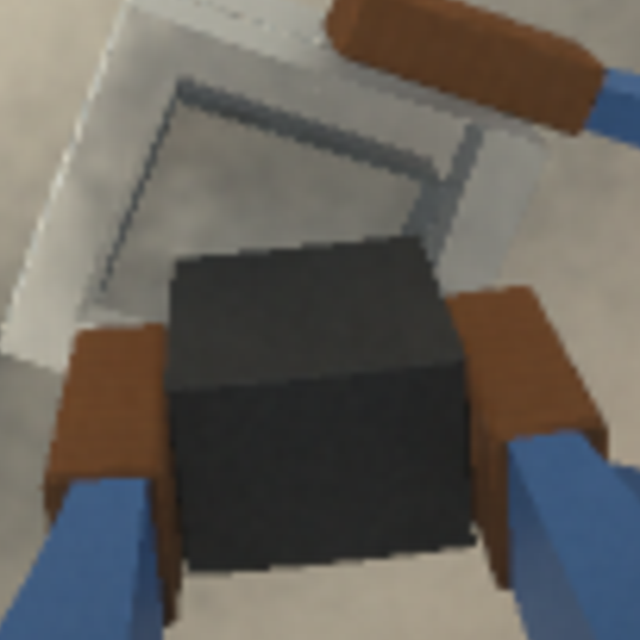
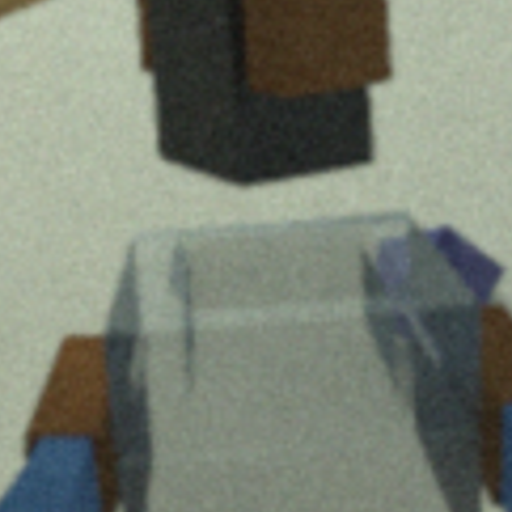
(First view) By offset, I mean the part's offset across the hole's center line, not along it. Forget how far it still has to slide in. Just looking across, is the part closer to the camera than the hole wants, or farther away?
farther away
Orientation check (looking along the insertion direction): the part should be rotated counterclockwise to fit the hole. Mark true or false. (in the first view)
False
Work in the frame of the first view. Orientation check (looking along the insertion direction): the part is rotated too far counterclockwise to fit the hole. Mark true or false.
True
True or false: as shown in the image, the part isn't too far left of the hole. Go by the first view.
True
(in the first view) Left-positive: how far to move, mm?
2.0 mm
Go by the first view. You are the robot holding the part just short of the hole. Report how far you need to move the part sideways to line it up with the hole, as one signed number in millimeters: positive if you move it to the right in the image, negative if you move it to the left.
-2.0 mm
